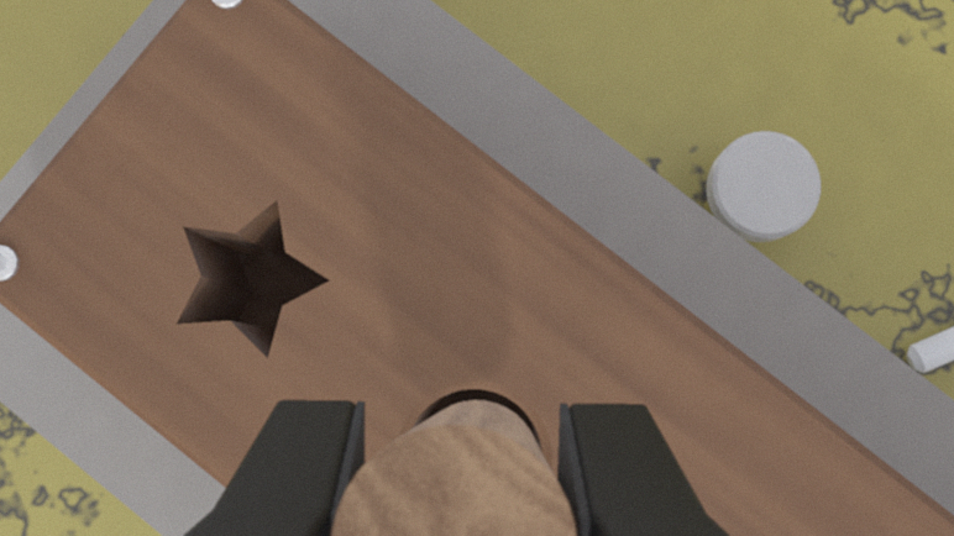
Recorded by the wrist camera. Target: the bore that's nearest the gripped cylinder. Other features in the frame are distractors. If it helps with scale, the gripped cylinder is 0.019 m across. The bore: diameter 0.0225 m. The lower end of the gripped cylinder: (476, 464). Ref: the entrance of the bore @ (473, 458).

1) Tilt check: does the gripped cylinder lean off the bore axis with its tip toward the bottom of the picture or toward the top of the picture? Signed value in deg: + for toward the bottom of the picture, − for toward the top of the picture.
0

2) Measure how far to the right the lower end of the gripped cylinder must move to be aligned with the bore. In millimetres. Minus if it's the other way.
-0.8

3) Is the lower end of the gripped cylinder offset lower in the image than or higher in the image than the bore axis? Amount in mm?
Higher, 0.2 mm

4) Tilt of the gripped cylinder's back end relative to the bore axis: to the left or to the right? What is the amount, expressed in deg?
0°

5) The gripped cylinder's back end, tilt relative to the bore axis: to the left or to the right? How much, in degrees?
0°

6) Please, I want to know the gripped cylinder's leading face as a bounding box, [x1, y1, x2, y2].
[413, 400, 539, 529]

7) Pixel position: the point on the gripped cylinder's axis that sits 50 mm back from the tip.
(468, 495)

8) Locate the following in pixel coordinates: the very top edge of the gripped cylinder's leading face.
(476, 400)

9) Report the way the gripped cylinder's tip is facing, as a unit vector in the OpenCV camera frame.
[0.01, 0.13, 0.99]

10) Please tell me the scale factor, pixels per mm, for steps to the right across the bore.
6.2

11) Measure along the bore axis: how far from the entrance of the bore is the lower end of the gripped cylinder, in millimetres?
Can't tell exactly from nearly end-on: roughly 11 to 34 mm. A side view would help.

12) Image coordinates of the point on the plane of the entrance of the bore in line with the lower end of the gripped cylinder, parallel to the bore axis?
(478, 457)
